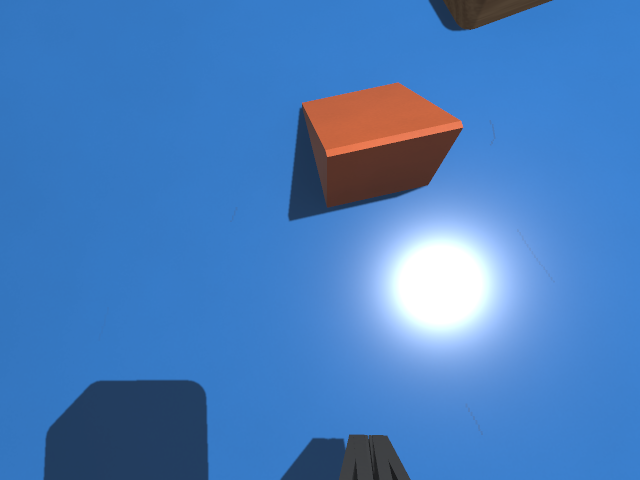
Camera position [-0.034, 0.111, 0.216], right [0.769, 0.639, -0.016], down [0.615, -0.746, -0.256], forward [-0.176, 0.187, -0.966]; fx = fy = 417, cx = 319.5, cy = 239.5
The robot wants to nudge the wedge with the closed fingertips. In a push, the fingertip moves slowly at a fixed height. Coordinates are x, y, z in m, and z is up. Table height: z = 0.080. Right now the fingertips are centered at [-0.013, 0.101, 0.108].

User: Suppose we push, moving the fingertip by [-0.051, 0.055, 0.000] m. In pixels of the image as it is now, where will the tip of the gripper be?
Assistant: [346, 153]

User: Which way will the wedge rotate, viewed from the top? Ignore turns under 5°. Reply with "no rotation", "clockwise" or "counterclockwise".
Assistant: clockwise

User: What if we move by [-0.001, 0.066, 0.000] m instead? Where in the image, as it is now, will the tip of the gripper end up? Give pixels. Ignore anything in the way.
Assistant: [519, 233]

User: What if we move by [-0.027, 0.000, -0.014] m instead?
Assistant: [288, 365]
